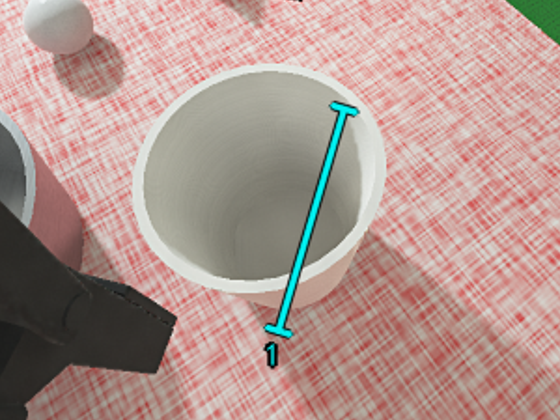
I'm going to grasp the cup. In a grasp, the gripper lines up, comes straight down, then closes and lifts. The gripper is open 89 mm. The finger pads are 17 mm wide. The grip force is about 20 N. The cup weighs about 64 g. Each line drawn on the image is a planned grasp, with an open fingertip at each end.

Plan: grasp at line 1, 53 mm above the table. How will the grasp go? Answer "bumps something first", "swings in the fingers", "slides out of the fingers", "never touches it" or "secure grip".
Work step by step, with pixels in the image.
Open fingertips: (278, 330) and (344, 108)
Way in: clear.
The fingers overlap it by 30 mm from their tips.
Width at the pads: 78 mm
Once gripped, the pads press on it about 15° from head-on.
Weight: about 64 g
Center of mass: (278, 213), 17 mm horizontally from the middle of where it's gripped
The pads can hold that.
Answer: secure grip
